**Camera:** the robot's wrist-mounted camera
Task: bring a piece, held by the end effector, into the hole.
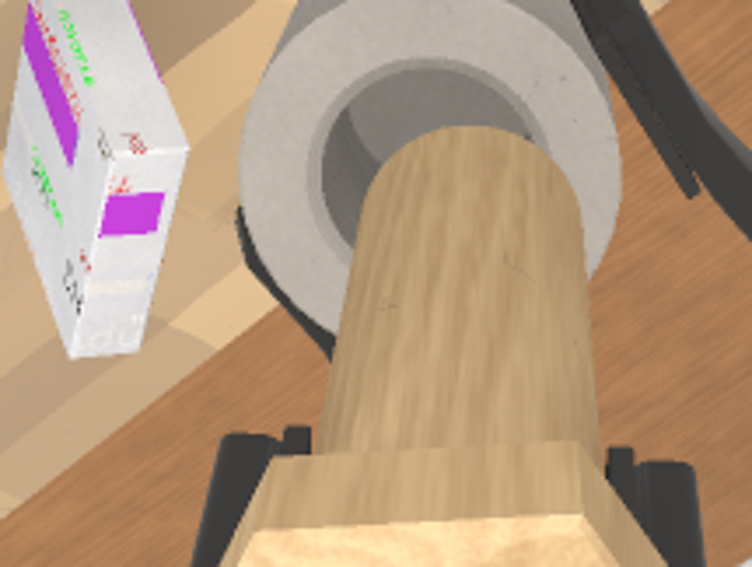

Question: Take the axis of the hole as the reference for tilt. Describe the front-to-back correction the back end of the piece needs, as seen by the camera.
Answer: Leaning toward the camera

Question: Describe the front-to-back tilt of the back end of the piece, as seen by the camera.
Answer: Leaning away from the camera

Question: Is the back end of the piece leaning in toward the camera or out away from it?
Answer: away

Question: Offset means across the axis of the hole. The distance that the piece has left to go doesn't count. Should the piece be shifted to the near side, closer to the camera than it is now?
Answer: Yes

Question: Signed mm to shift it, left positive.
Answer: 5 mm

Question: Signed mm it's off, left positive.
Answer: -5 mm

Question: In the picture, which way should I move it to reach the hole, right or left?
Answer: left
